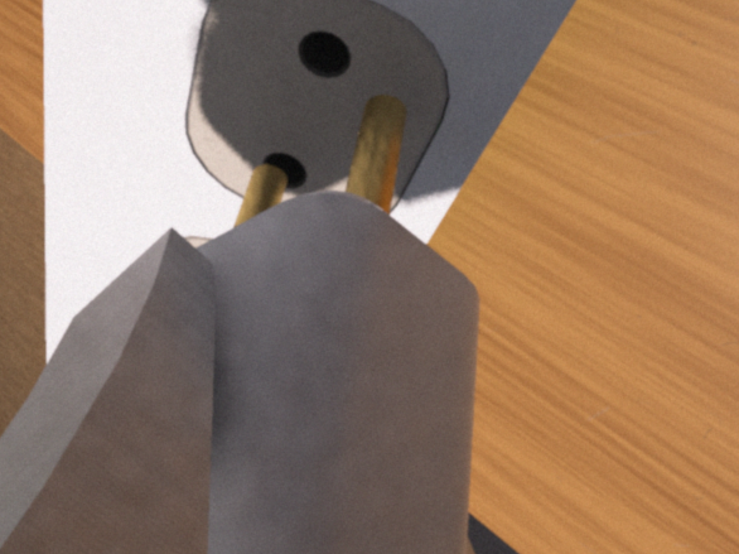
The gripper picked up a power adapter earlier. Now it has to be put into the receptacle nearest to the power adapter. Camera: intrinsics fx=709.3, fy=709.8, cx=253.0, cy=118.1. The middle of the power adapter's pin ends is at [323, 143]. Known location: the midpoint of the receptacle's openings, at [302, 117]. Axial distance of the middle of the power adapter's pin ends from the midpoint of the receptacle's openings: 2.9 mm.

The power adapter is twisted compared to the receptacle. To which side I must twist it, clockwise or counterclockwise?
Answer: Counterclockwise

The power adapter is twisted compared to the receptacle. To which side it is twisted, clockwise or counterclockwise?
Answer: Clockwise

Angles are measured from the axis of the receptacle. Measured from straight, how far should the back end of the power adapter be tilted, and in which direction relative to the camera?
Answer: 4°, toward the camera

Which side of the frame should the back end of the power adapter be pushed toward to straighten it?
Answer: Left
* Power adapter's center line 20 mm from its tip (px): [282, 295]
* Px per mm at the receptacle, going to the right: 8.6
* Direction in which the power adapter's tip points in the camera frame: [0.26, -0.69, 0.67]
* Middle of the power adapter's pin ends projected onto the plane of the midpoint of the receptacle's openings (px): [331, 127]
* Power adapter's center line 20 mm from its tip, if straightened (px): [259, 276]
